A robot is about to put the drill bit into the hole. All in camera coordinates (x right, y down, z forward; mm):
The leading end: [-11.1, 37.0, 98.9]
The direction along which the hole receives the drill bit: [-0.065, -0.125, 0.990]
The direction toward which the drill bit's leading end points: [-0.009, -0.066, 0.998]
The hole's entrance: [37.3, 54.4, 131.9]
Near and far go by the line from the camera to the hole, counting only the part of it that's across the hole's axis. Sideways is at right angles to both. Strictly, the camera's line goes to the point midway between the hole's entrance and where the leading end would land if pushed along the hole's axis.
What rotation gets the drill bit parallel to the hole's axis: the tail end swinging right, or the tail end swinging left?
Right
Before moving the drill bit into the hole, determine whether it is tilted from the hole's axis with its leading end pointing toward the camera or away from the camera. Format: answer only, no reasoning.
Away
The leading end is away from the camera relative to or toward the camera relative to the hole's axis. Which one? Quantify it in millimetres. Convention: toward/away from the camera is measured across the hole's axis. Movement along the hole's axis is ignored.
Toward, 36.4 mm
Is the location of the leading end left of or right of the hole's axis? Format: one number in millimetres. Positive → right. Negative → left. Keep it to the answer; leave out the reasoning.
-40.8
